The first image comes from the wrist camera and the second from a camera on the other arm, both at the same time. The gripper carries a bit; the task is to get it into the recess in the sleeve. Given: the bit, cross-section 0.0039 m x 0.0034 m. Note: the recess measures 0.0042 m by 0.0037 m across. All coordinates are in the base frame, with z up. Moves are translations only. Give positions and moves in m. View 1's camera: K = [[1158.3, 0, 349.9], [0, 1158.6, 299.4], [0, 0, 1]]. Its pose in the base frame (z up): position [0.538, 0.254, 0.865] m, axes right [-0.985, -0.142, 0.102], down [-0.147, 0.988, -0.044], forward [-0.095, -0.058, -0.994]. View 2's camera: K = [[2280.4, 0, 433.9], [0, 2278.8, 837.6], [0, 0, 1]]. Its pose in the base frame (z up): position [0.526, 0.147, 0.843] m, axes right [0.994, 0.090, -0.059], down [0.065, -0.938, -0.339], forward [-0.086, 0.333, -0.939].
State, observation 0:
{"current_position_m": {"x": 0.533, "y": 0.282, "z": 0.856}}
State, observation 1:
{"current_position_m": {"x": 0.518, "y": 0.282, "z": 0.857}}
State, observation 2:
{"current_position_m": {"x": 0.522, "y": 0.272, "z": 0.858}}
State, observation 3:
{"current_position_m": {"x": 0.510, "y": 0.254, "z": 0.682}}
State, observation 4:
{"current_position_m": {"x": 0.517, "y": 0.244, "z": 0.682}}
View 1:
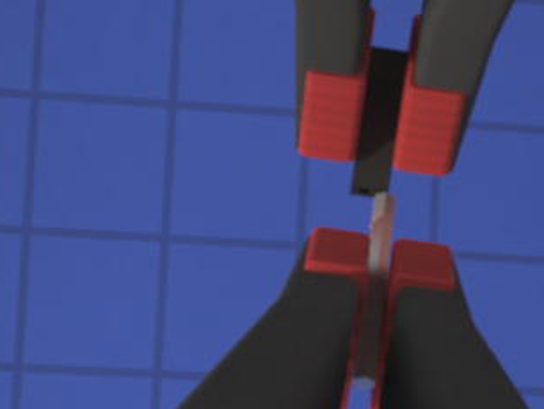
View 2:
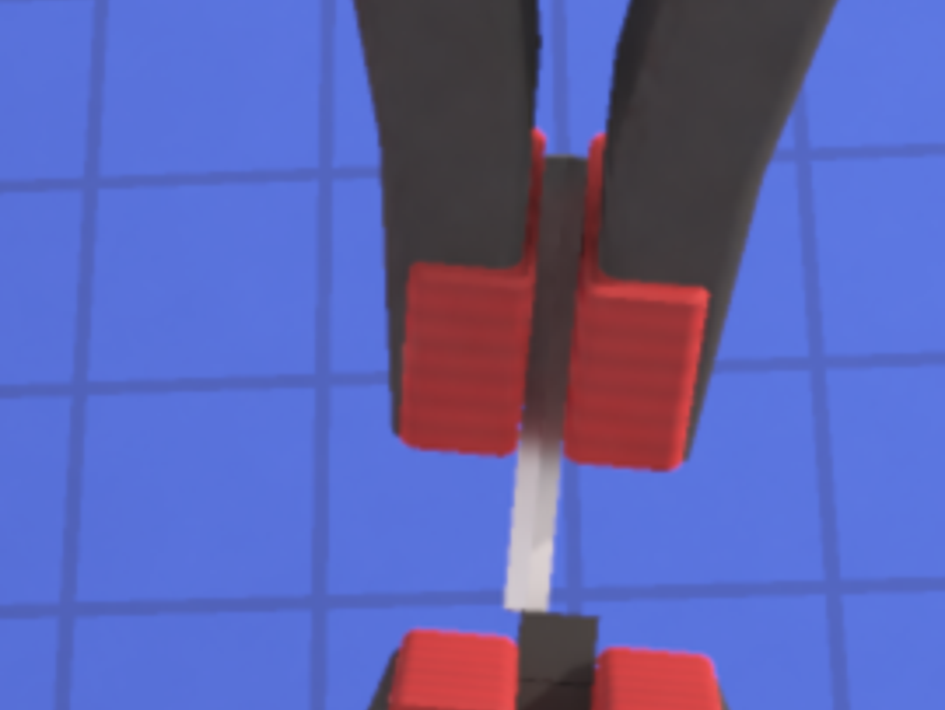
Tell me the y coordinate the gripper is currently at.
0.244 m
